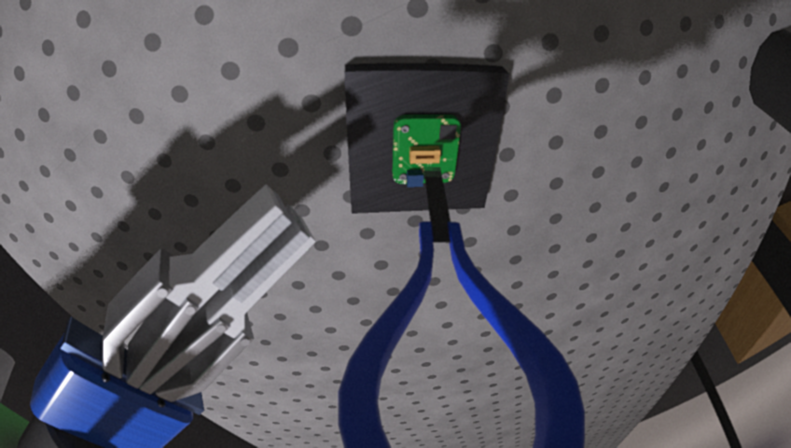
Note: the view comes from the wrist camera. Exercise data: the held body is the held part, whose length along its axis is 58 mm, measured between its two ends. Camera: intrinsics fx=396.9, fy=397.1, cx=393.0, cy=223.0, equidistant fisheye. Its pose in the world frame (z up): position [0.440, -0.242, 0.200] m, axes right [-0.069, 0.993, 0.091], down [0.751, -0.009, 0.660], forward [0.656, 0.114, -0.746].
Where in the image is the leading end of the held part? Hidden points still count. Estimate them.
(431, 167)

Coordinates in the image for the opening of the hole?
(425, 157)

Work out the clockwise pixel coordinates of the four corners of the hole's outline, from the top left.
(416, 155), (434, 155), (434, 158), (416, 159)

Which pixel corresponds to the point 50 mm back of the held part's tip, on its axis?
(441, 228)

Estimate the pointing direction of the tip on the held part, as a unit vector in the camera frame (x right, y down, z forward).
[0.00, -0.61, 0.79]

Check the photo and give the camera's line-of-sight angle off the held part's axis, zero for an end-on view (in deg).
30.0 degrees

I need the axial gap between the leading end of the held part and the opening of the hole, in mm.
11.8 mm

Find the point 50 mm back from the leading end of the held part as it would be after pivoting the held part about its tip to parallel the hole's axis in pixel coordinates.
(451, 234)

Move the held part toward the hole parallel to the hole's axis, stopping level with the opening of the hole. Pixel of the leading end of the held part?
(428, 155)

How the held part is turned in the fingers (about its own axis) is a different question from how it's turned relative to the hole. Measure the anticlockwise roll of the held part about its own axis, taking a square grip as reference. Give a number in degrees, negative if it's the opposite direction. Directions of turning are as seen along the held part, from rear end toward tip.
-1.8

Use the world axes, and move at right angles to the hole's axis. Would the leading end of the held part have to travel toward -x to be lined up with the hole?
No

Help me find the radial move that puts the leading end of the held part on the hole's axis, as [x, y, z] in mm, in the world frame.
[1.3, -1.3, 0.0]

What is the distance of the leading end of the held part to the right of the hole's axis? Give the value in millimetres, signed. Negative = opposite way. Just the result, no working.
1.7

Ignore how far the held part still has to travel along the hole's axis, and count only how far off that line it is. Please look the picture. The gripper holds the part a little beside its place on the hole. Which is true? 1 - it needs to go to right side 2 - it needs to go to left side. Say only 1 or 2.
2

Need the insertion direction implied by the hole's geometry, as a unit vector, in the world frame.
[0.00, 0.00, -1.00]

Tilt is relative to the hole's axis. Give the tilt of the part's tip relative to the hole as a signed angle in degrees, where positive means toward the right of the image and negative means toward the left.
+3.9°

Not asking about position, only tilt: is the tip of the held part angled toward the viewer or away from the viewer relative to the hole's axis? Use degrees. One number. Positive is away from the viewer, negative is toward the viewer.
5.2

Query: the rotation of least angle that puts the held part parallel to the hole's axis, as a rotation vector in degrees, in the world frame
[-5, 3, 0]
